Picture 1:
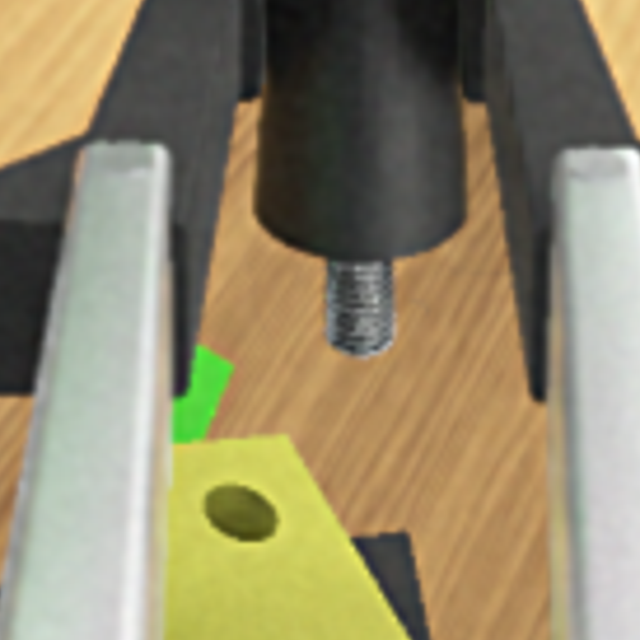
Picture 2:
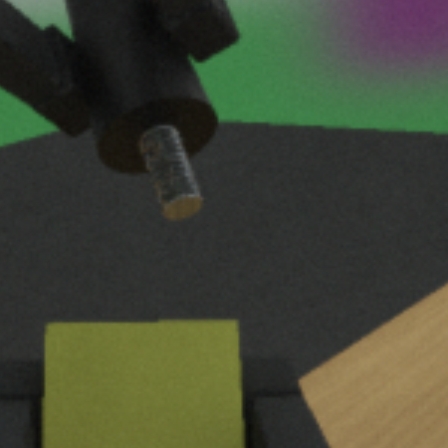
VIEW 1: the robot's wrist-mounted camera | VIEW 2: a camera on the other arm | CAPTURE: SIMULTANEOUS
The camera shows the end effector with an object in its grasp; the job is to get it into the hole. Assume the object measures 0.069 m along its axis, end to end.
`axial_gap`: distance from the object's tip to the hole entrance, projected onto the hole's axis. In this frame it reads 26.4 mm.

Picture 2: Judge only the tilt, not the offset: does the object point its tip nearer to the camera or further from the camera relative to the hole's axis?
nearer
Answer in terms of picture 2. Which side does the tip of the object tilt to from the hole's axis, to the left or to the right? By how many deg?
right, 15°
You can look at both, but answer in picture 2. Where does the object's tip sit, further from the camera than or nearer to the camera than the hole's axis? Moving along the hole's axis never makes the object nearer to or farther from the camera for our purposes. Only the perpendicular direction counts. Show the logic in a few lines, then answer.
Picture 2: tip at (183, 208), hole at (161, 356)
Picture 1: tip at (359, 337), hole at (241, 512)
Let g be the gap along the axis, d the offset away from picture 2's camera, and s the offset to the right in picture 2
s ≈ 4.7 mm
In picture 2 it looks 26.7 mm out along the axis: 0.96 g - 0.27 d = 26.7
In picture 1 it looks 20.6 mm out along the axis: 0.8 g + 0.49 d + 0.35 s = 20.6
Solving: g = 26.5 mm, d = -4.6 mm
=> nearer
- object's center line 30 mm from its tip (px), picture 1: (361, 88)
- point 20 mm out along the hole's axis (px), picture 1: (290, 362)
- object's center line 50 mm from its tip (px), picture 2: (113, 8)
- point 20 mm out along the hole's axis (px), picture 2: (158, 250)
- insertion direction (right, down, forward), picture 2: [0.01, 0.91, -0.40]
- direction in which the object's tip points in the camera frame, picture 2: [0.27, 0.82, -0.50]
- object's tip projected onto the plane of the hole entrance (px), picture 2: (187, 348)
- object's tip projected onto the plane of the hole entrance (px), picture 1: (291, 538)
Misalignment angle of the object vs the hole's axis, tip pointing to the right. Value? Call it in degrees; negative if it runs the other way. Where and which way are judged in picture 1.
+16
